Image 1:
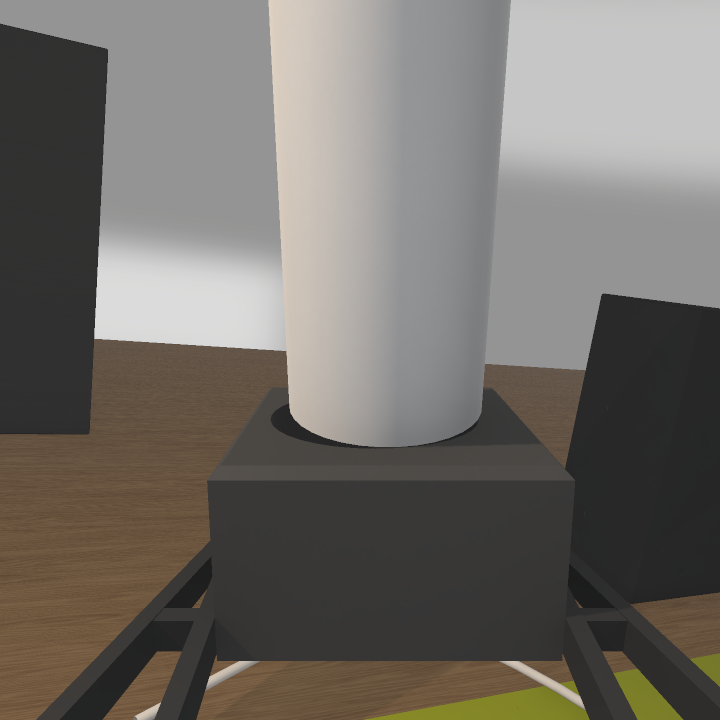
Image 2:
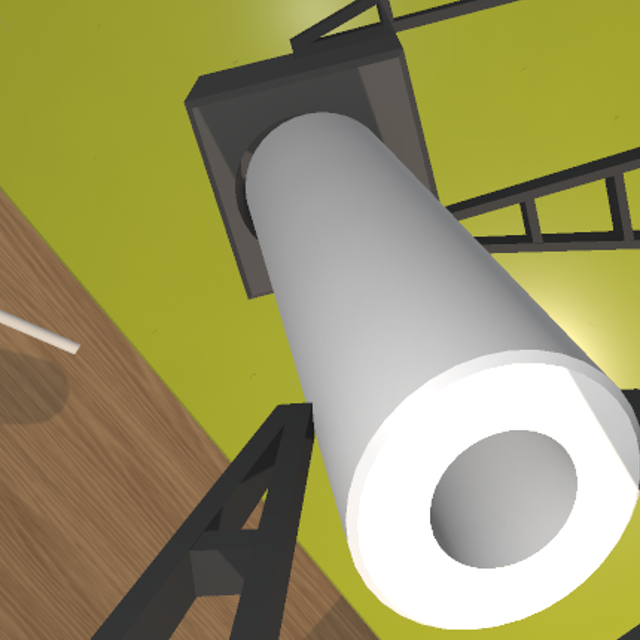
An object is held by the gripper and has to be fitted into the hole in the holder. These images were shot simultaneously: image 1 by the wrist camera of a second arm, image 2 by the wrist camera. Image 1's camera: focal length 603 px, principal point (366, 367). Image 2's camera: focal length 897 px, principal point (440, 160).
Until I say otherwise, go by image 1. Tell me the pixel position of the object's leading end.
(385, 401)
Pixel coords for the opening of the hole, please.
(374, 415)
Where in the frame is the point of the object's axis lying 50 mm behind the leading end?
(387, 118)
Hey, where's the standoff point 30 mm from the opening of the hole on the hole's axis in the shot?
(374, 258)
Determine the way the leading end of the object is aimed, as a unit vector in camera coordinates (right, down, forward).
[0.00, 0.94, 0.35]
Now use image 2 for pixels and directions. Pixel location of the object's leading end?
(320, 184)
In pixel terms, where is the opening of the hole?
(316, 189)
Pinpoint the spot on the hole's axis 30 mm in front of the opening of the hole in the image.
(316, 234)
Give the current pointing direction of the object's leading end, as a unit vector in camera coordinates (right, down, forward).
[-0.29, -0.25, 0.92]
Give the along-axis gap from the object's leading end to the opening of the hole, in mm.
3 mm
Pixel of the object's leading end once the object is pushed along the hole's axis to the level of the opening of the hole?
(320, 180)
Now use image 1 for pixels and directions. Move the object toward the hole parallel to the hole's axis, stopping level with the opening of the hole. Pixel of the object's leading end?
(385, 417)
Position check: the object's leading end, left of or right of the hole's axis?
Right
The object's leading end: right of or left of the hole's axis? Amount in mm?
Right, 2 mm
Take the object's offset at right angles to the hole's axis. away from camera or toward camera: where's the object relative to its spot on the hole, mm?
toward camera, 1 mm
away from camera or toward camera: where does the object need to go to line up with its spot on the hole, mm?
away from camera, 1 mm
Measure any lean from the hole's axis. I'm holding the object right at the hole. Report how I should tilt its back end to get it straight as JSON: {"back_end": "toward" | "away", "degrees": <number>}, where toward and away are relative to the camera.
{"back_end": "away", "degrees": 9}
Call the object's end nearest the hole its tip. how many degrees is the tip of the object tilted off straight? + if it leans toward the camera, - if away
-9°
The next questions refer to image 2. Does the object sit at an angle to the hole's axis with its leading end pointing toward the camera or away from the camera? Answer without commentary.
Away
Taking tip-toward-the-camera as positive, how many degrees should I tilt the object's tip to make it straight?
2 degrees
